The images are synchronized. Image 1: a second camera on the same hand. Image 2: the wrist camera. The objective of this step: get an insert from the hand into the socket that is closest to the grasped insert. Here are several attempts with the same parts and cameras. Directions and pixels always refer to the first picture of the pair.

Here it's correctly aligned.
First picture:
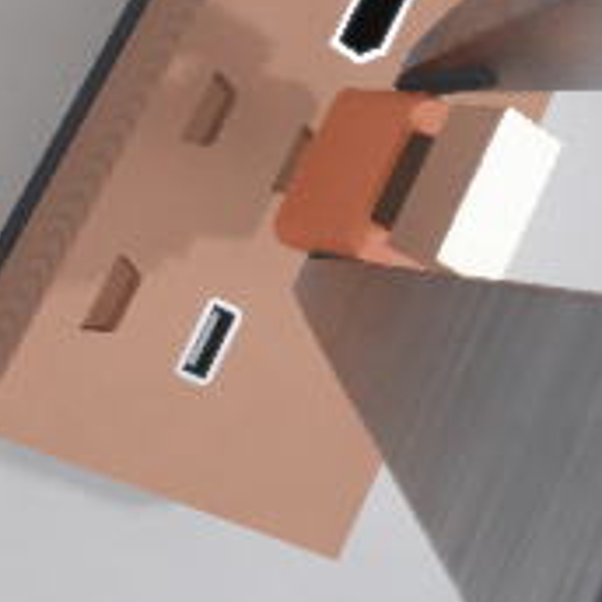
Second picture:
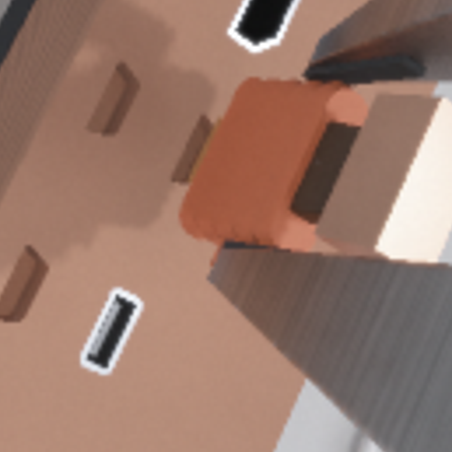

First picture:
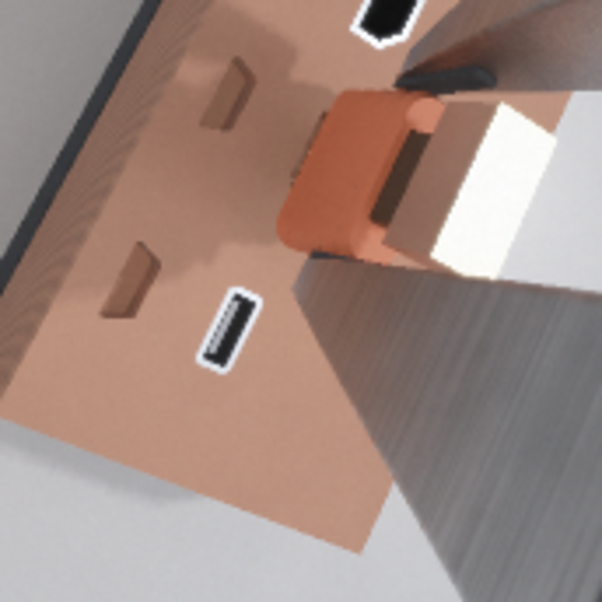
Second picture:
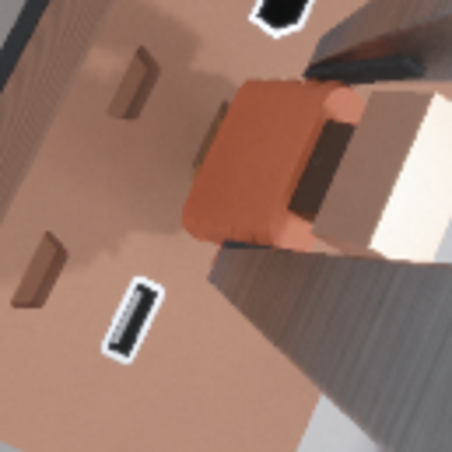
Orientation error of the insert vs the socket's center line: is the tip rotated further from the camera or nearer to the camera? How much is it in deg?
0°

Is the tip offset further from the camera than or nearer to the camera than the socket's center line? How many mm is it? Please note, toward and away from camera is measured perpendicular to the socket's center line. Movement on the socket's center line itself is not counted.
0.9 mm nearer
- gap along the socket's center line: 1.1 mm

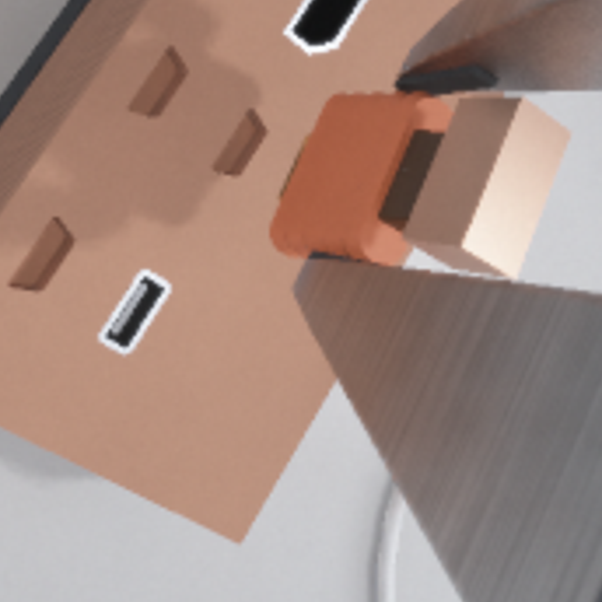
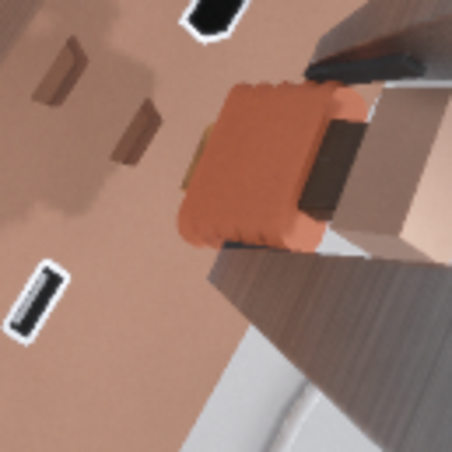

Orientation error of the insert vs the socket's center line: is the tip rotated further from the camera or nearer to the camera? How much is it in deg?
2° nearer

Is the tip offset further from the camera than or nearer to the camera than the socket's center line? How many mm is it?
5.2 mm further
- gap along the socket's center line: 14.1 mm
